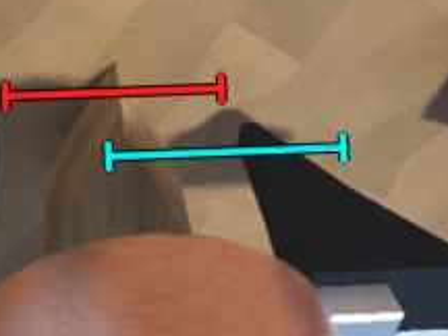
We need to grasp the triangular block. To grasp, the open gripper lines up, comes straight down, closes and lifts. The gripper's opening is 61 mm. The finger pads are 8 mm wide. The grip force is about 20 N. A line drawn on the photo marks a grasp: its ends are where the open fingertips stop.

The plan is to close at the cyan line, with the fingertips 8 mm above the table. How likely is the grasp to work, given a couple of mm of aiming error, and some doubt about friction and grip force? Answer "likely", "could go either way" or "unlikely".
unlikely
